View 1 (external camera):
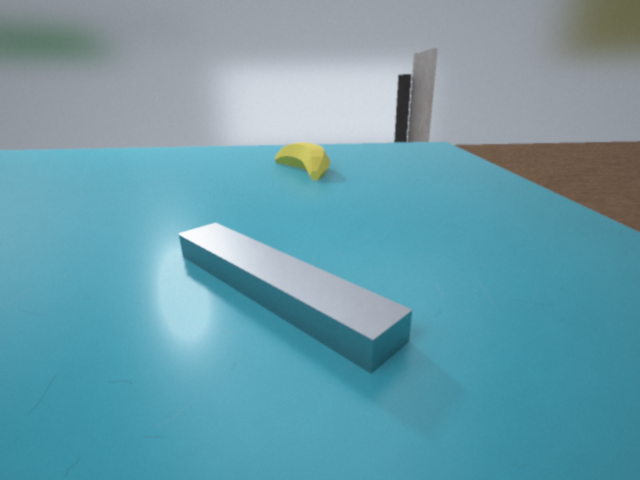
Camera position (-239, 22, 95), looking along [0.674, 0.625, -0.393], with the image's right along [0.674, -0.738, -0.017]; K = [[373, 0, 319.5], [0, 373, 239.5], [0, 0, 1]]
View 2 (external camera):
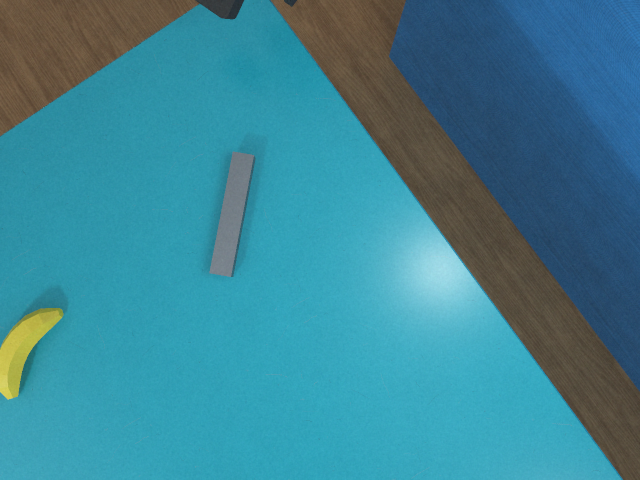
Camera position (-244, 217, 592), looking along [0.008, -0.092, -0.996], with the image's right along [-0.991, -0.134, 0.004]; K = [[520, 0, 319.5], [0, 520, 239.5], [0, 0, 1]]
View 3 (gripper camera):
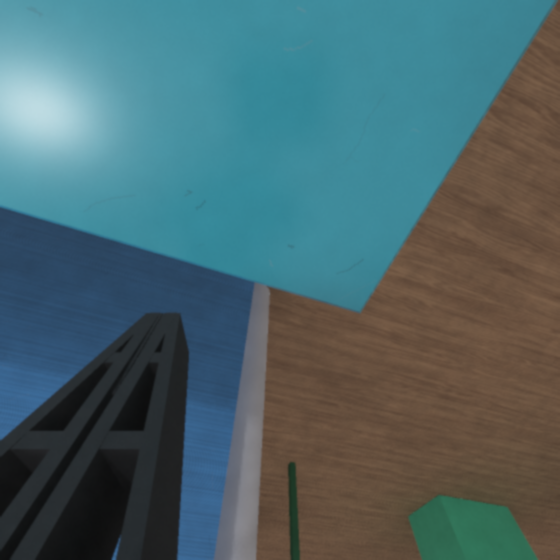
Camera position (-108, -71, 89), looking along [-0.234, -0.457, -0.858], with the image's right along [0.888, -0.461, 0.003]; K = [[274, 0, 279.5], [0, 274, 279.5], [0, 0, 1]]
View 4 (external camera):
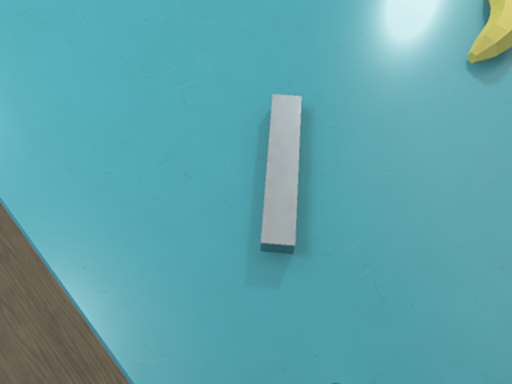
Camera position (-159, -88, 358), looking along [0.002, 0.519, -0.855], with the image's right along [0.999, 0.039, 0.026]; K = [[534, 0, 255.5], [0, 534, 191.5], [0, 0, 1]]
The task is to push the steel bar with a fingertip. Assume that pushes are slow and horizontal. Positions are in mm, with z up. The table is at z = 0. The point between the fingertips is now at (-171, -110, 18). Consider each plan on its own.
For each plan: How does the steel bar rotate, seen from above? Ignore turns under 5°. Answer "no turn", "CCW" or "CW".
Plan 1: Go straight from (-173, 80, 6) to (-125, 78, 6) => CCW
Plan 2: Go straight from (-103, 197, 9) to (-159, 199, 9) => CCW
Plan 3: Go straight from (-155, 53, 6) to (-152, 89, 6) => no turn
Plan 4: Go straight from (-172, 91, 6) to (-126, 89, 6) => CCW
